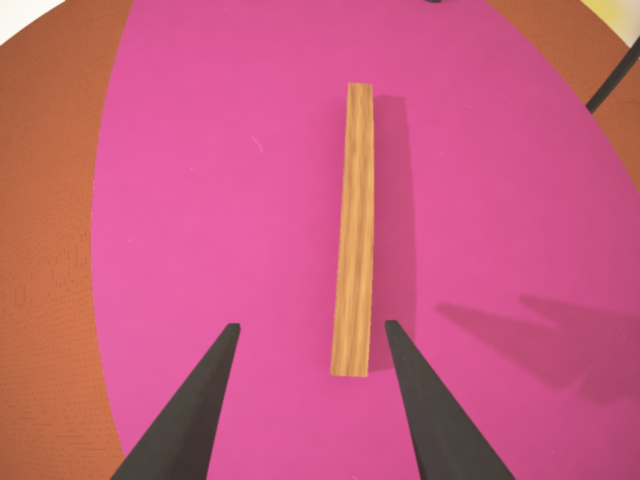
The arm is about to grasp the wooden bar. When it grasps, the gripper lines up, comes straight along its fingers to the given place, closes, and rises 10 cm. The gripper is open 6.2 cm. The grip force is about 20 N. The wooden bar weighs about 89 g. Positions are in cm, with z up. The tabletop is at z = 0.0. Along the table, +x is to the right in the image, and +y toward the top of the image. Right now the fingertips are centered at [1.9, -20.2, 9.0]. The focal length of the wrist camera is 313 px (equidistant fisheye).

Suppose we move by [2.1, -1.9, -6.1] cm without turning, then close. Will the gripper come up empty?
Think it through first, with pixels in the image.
Open fingertips: [298, 365] and [398, 360]
Their height above the table: 2.8 cm
Way in: clear.
The fingers overlap it by 0.2 cm from their tips.
Width at the pads: 2.1 cm
Once gripped, the pads press on it about 10° from head-on.
Weight: about 89 g
Center of mass: [356, 205]
The pads can hold that.
Answer: No

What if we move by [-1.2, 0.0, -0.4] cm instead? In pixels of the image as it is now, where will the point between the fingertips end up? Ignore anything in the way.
[284, 327]
